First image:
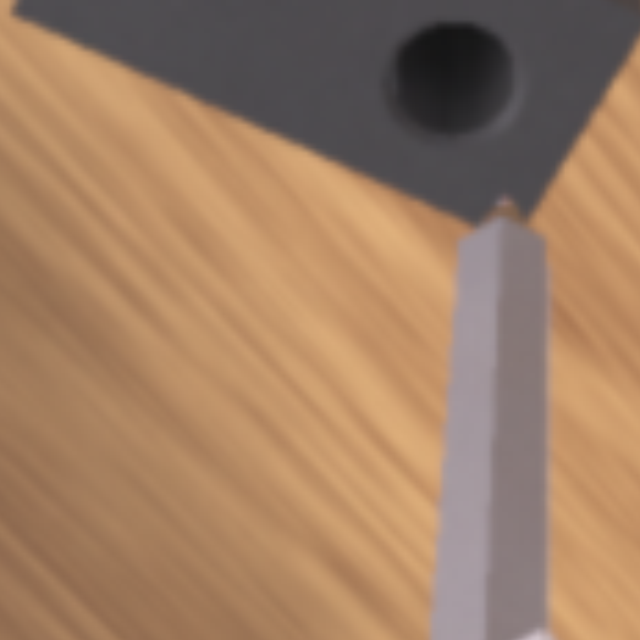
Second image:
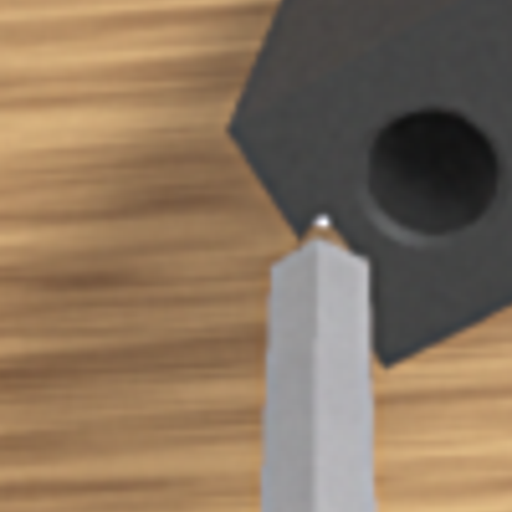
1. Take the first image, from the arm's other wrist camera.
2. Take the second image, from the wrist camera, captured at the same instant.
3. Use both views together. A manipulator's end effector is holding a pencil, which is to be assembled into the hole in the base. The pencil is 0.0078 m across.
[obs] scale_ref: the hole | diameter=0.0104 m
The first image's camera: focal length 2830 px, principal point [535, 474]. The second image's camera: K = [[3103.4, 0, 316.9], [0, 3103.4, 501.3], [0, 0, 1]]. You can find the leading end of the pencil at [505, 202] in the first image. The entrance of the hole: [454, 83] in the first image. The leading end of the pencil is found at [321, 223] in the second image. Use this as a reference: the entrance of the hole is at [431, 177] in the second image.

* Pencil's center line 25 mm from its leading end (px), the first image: [501, 333]
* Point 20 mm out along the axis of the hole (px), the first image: [465, 198]
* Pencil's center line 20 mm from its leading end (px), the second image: [320, 335]
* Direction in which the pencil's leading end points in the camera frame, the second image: [0.00, -0.47, 0.88]
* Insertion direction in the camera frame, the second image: [0.13, -0.47, 0.87]
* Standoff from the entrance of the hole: 9.3 mm
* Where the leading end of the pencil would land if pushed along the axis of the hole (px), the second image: [337, 175]
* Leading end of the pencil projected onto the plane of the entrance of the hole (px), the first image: [499, 150]
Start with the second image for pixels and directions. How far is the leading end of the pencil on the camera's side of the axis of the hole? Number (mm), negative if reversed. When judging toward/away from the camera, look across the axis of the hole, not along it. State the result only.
-2.1
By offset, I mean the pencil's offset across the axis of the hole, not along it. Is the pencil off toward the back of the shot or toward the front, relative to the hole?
Toward the back
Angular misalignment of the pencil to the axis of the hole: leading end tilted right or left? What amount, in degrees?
6.8 deg left
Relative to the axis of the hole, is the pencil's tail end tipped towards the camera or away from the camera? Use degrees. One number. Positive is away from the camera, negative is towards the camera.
-2.5
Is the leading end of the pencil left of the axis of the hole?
Yes
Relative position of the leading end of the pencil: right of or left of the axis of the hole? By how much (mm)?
7.0 mm left
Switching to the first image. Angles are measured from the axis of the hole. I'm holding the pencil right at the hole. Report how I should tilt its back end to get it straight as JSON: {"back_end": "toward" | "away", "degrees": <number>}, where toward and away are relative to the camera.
{"back_end": "away", "degrees": 6.3}
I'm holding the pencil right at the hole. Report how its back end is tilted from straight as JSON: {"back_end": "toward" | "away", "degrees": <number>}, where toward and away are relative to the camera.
{"back_end": "toward", "degrees": 6.3}
